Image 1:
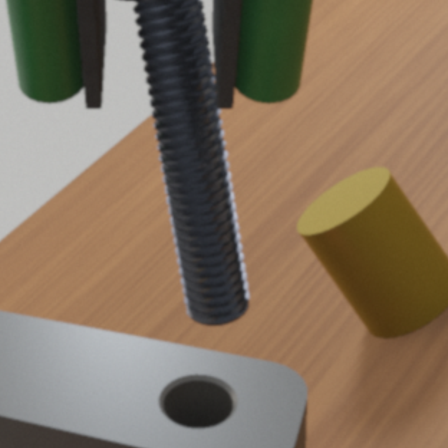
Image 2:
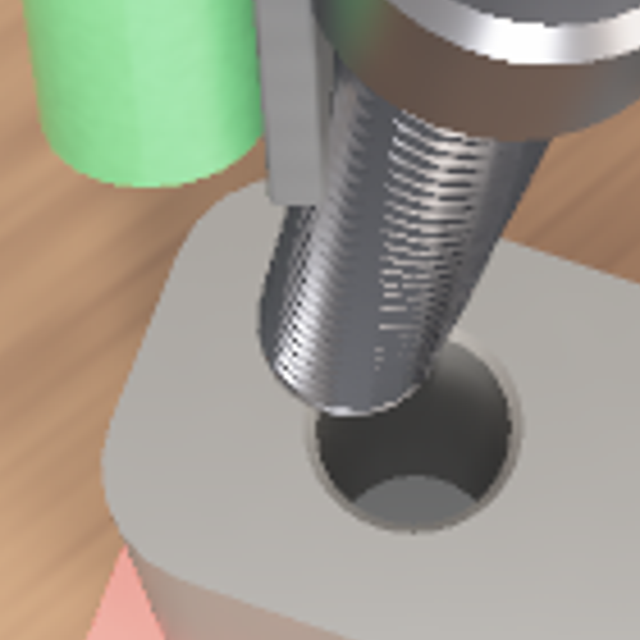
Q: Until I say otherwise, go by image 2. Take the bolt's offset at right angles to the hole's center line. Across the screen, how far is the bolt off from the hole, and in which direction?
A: 3 mm to the left
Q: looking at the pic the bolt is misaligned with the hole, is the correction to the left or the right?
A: to the right
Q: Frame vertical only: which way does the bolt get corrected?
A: Toward the bottom
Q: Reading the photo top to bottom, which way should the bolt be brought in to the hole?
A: Toward the bottom
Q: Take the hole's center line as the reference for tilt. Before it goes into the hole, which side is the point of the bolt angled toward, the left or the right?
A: It's angled toward the left.
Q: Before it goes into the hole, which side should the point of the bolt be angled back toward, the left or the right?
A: It should be angled back toward the right.
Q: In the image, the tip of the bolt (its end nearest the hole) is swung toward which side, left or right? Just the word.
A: left
